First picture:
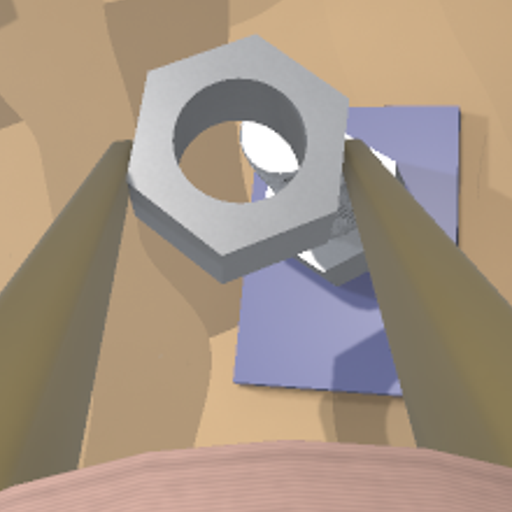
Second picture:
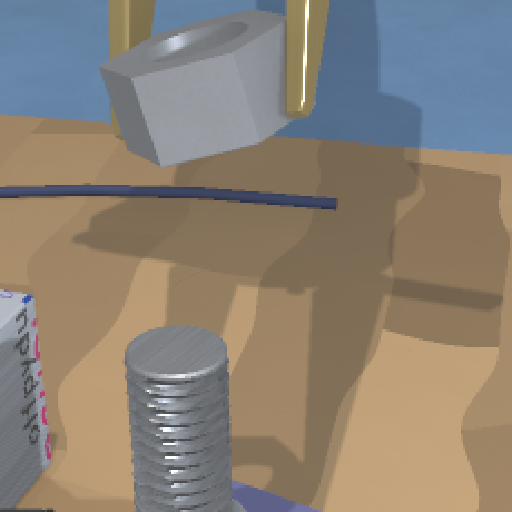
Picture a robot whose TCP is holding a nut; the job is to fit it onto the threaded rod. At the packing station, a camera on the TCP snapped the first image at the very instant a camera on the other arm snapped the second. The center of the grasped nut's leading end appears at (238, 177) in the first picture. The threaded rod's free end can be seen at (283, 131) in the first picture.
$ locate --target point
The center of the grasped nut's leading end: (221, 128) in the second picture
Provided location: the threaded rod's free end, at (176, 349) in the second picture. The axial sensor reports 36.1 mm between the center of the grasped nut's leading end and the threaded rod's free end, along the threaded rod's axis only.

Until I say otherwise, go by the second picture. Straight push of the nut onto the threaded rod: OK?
No. Tilt the nut's tail end 15.1 degrees to the right and 7.3 degrees toward the viewer, pivoting on its leading end. Move the nut 10.2 mm to the left and 19.3 mm toward the viewer. Then slide it straight on.
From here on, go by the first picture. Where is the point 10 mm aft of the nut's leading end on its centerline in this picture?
(239, 155)
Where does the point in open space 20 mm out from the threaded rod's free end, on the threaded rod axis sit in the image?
(258, 94)
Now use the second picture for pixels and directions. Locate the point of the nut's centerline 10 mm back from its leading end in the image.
(205, 78)
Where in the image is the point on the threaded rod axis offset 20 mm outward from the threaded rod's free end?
(171, 254)
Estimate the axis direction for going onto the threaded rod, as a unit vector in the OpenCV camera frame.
[-0.02, 0.86, 0.51]
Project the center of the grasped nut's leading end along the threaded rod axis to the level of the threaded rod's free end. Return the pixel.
(226, 297)
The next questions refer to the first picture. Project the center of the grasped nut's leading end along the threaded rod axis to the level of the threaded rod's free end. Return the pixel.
(289, 233)
